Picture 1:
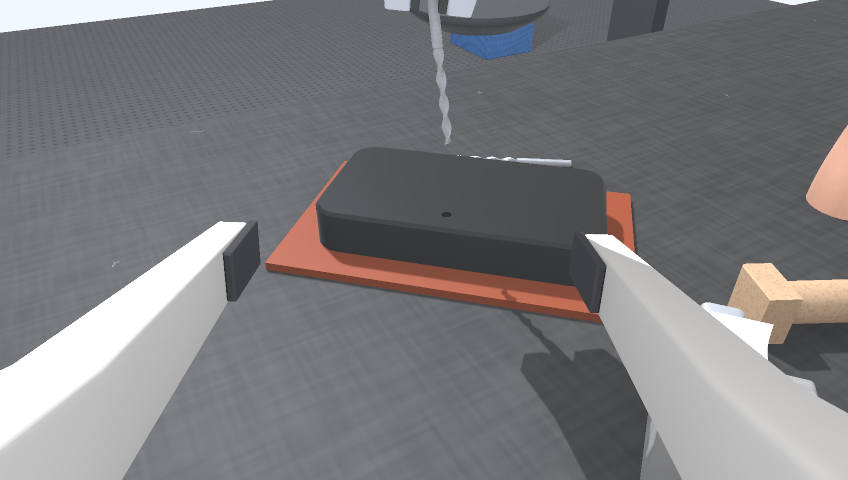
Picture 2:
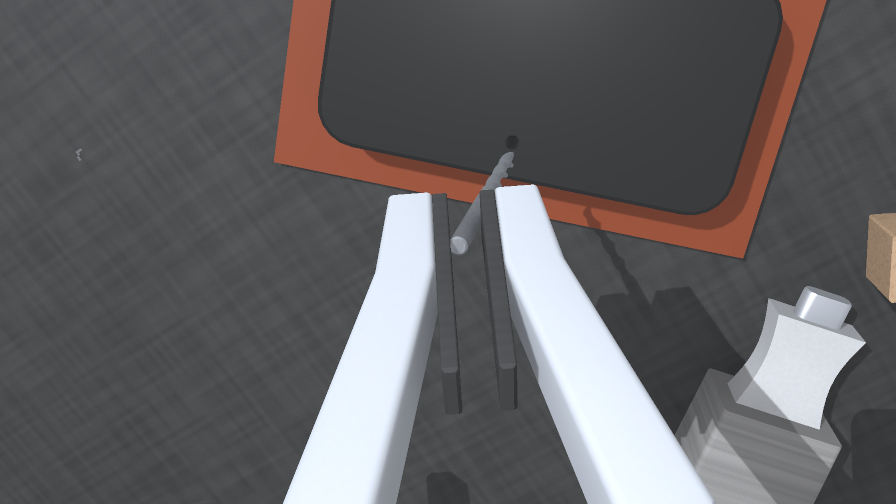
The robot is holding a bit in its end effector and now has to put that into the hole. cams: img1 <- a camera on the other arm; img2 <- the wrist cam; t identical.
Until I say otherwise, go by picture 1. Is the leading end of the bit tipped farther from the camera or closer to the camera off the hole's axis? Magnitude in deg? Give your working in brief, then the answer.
If it were straight, the bit would be seen about 65° from end-on
It's seen about 65° from end-on
Its back end leans 65 - 65 = 0°
Answer: 0°
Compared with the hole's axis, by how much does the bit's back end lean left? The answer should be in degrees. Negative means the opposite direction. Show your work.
Leading end at (448, 142)
30 mm back along its center line: (437, 48)
If it were straight, that would be at (450, 47)
The difference has a component of 12.4 px left
At about 3.44 px/mm, that's 12.4 / 3.44 = 3.6 mm
Its back end leans asin(3.6 / 30) = 7° that way, so its leading end points right
Answer: 7
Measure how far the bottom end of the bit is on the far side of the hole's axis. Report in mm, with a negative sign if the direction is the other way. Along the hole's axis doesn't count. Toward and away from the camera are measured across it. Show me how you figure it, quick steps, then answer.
Picture 1: leading end at (448, 142), hole at (446, 214)
Picture 2: leading end at (509, 158), hole at (512, 142)
Let g be the gap along the axis, d the offset away from picture 1's camera, and s the offset to the right in picture 1
s ≈ -0.1 mm
In picture 1 it looks 23.1 mm out along the axis: 0.85 g + 0.53 d = 23.1
In picture 2 it looks 3.3 mm out along the axis: 0.22 g - 0.97 d - 0.07 s = 3.3
Solving: g = 25.7 mm, d = 2.4 mm
Answer: 2.4
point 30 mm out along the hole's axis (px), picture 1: (448, 132)
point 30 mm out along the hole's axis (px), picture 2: (509, 175)
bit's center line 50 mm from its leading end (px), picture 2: (463, 236)
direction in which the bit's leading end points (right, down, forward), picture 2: [0.21, -0.34, 0.92]
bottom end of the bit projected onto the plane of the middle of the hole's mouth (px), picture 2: (511, 132)
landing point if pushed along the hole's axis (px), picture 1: (446, 210)
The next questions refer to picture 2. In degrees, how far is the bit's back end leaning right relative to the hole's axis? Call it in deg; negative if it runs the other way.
-7
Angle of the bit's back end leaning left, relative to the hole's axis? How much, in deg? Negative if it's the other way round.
7
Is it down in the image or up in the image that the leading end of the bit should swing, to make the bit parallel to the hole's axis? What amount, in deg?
down, 1°
